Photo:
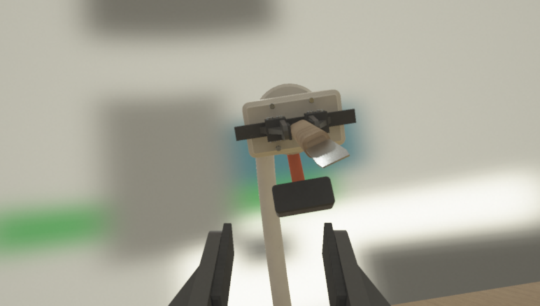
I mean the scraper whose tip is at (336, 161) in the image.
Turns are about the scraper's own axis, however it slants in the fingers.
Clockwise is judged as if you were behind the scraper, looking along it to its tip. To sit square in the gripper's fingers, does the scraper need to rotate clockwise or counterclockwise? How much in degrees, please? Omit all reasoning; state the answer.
Counterclockwise, 17°
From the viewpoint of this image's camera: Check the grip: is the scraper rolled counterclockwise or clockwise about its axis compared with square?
Counterclockwise
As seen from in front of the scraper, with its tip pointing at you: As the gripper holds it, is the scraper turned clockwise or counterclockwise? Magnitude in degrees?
Counterclockwise, 17°
